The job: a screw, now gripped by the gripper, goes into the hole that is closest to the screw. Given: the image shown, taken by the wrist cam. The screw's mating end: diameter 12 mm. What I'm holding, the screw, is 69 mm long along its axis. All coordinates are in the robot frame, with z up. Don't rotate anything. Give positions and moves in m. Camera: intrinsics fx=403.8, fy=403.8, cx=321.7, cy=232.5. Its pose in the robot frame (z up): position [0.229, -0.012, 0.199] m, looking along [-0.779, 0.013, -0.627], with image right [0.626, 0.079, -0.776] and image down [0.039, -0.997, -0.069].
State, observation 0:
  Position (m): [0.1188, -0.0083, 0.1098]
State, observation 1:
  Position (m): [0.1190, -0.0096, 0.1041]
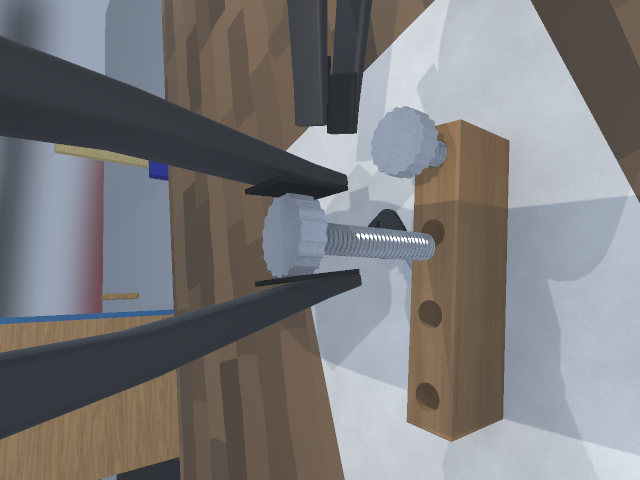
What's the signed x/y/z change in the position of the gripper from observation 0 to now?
[0.0002, -0.0013, -0.0057]
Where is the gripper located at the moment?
[0.1190, -0.0096, 0.1041]
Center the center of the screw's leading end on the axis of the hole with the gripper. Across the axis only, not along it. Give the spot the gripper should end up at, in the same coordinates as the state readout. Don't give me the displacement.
[0.1143, -0.0031, 0.1041]
